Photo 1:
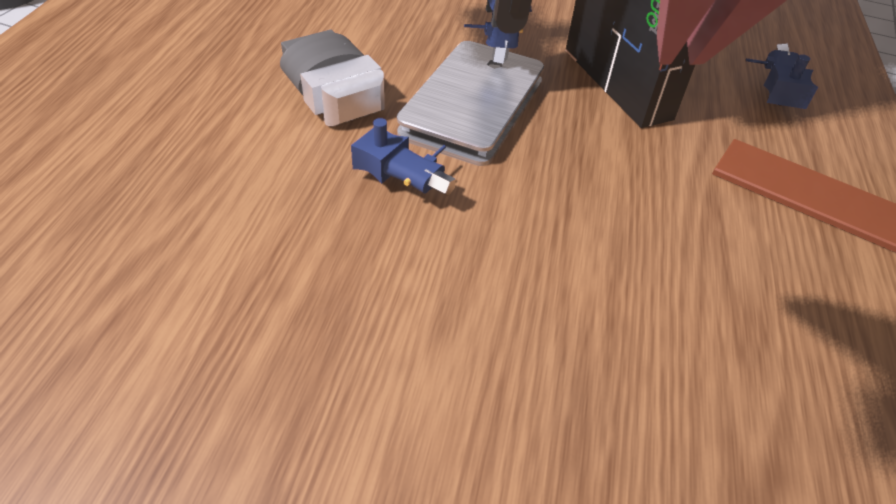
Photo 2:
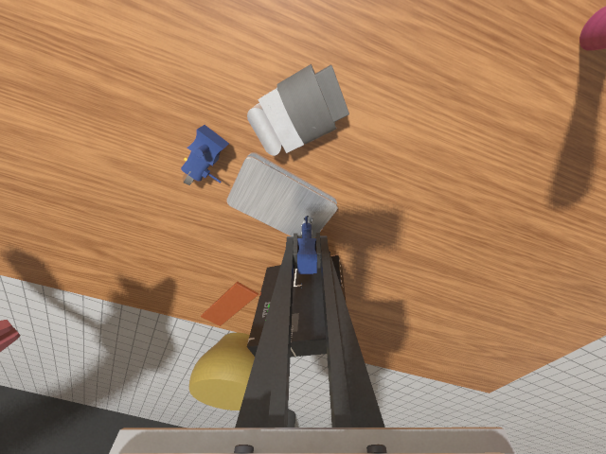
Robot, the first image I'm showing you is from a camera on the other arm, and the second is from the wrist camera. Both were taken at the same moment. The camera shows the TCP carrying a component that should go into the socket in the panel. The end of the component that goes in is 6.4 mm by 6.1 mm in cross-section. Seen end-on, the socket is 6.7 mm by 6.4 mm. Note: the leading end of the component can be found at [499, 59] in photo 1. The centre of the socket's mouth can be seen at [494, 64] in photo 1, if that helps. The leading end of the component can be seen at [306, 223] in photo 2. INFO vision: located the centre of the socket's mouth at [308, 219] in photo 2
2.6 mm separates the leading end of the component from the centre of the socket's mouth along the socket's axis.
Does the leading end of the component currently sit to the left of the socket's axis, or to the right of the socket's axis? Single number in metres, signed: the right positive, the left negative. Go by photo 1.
0.0015
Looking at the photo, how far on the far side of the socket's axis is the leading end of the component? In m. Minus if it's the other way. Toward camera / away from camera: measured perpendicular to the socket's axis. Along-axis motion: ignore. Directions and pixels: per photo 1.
-0.0005
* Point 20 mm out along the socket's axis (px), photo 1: [500, 18]
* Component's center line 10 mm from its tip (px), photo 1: [503, 36]
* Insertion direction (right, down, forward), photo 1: [-0.05, 0.67, 0.74]
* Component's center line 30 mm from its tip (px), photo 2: [307, 257]
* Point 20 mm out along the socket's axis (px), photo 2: [306, 238]
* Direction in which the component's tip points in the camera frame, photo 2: [0.00, -0.64, 0.77]
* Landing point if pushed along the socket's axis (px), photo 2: [306, 221]
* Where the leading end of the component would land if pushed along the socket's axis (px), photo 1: [498, 65]
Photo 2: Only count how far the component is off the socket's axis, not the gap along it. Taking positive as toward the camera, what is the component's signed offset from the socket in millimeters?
-1.4 mm
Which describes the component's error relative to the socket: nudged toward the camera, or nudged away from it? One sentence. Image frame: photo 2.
It's nudged away from the camera.
